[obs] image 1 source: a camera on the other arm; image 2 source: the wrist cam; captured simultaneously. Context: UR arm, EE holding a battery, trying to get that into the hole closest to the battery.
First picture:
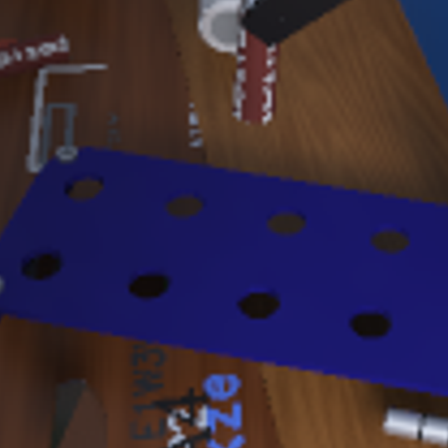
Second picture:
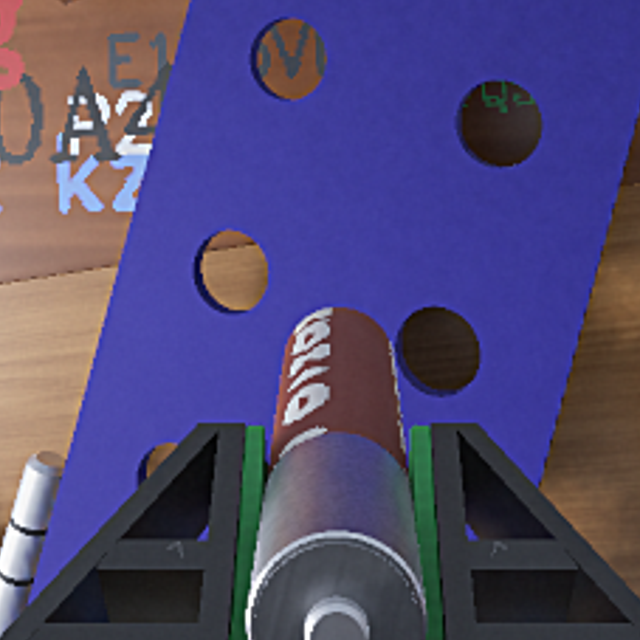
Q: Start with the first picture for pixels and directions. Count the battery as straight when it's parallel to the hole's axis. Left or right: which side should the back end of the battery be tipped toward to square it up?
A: Left
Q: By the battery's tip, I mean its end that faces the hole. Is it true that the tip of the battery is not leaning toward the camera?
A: No
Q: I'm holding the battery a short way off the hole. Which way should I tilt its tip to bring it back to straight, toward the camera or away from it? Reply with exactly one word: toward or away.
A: away
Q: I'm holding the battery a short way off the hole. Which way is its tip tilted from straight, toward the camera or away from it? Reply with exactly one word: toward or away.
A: toward
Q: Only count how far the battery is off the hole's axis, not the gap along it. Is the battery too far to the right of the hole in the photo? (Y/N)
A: N
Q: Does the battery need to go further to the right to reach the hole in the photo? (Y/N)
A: Y
